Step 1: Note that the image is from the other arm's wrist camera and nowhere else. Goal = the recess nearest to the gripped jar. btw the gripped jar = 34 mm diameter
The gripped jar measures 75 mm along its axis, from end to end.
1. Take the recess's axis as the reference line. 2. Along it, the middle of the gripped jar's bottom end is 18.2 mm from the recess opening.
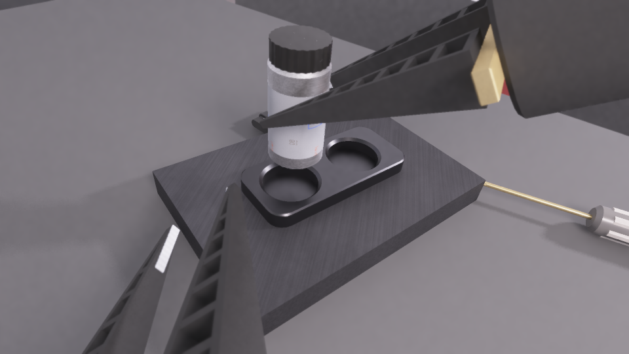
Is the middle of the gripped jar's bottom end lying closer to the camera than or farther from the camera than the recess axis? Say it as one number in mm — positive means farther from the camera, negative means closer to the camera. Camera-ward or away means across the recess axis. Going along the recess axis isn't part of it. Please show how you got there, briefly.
Leading end at [295, 153], recess at [290, 179]
Gap along the axis ≈ 18.2 mm
Pushed straight in, it lands at [294, 175]
Its miss has a component of 4.2 px farther from the camera
Scale that way ≈ 1.0 px/mm
Offset = 4.2 / 1.0 = 4.2 mm
Final answer: +4.2
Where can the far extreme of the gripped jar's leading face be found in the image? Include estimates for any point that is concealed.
[296, 139]
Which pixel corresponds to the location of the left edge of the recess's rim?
[262, 178]
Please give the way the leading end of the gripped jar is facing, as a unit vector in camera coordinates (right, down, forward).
[-0.07, 0.76, 0.65]
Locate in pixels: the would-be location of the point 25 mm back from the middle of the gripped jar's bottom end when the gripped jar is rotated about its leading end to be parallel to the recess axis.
[297, 120]
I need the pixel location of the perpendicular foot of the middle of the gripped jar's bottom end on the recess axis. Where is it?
[291, 157]
